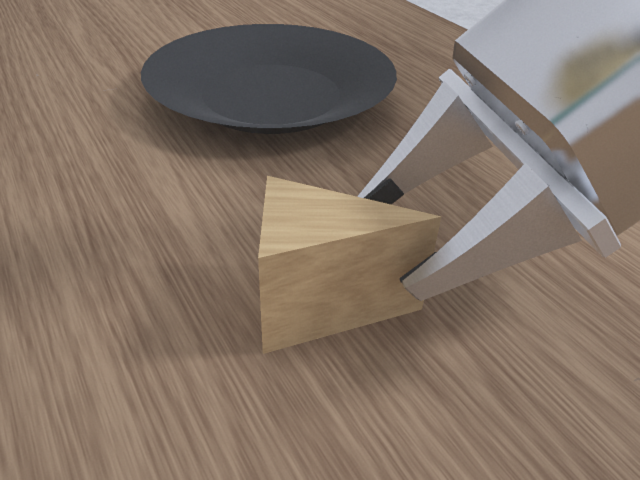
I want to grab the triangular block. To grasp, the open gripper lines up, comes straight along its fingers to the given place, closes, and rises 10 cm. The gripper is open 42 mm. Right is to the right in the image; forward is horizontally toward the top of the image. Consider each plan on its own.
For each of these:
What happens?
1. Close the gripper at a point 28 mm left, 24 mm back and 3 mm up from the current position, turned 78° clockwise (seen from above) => A finger hits the triangular block on the way in.
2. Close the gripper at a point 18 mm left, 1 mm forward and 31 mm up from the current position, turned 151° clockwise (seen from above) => The fingers miss it, and close on air.
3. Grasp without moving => It's held firmly, and lifts cleanly.
